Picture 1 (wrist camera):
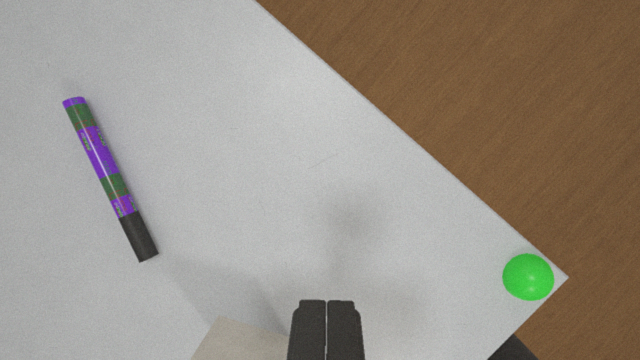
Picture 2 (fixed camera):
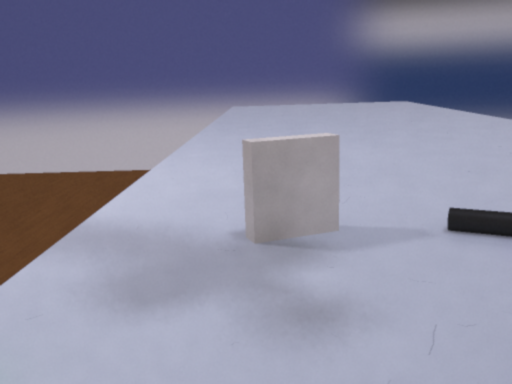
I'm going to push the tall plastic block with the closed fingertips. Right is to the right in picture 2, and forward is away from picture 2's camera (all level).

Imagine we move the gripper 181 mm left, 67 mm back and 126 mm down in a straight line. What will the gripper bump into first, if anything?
Nothing
